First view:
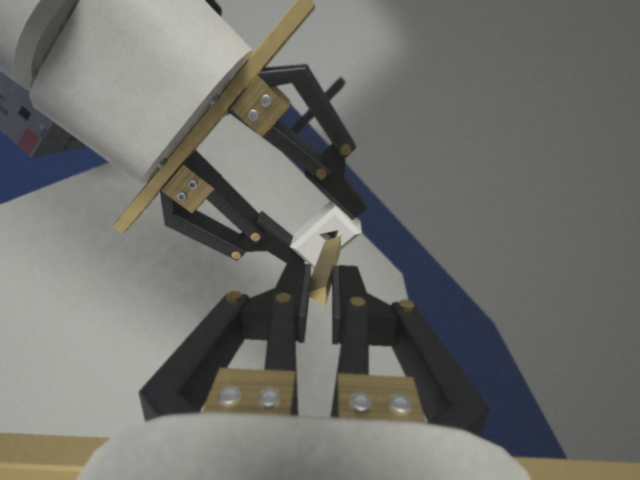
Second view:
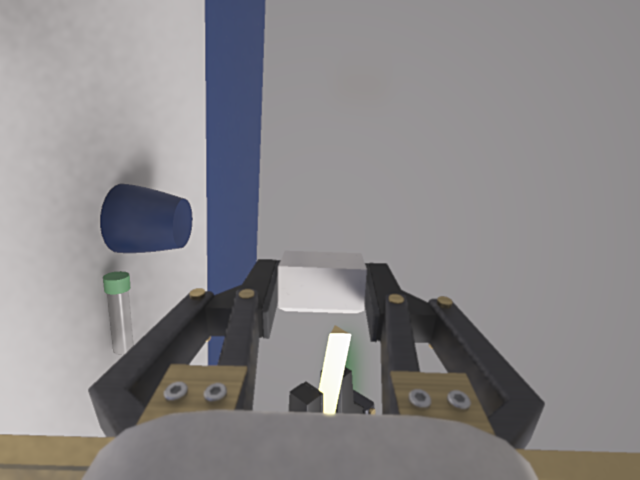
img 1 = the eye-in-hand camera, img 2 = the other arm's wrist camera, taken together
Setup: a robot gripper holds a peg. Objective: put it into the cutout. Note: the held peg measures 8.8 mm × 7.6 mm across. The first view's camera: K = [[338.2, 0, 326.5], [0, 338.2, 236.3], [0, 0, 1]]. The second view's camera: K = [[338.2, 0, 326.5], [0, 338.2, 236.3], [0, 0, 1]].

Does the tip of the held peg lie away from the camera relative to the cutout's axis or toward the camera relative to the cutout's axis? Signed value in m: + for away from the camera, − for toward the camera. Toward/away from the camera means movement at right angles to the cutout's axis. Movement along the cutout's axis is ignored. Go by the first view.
-0.0028

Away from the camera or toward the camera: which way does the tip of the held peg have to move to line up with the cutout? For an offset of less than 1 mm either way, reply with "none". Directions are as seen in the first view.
Away

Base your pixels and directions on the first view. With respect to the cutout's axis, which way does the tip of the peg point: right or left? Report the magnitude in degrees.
7.0 degrees right

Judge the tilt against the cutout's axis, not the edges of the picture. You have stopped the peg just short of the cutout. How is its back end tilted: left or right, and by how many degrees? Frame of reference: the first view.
Left, 7.0°

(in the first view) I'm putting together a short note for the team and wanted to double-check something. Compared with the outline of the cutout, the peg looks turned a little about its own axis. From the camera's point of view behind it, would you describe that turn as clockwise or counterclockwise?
Counterclockwise

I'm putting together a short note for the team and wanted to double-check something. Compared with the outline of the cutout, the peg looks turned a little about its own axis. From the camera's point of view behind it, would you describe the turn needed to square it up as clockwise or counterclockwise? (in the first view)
Clockwise

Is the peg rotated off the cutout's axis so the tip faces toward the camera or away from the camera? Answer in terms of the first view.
Toward

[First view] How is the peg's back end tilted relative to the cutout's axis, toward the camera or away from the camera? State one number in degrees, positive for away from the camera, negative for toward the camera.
4.1

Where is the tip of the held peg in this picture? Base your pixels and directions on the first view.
(335, 243)

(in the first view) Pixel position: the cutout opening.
(330, 237)

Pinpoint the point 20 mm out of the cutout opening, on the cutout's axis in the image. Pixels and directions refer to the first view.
(328, 256)

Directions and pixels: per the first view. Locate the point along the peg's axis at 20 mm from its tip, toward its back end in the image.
(327, 266)

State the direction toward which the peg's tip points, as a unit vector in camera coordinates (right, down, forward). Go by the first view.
[0.17, -0.46, 0.87]

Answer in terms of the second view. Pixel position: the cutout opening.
(330, 303)

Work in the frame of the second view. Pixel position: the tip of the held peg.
(338, 330)

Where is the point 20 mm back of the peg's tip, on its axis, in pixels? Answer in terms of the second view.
(330, 373)

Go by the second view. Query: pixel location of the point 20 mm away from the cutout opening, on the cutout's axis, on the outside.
(328, 348)

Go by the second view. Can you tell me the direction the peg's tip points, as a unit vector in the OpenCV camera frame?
[0.17, -0.96, -0.21]

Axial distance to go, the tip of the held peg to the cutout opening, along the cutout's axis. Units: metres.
0.0120 m

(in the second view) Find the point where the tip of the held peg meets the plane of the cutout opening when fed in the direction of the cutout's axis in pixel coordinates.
(339, 304)

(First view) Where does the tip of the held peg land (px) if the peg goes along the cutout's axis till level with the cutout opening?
(335, 232)
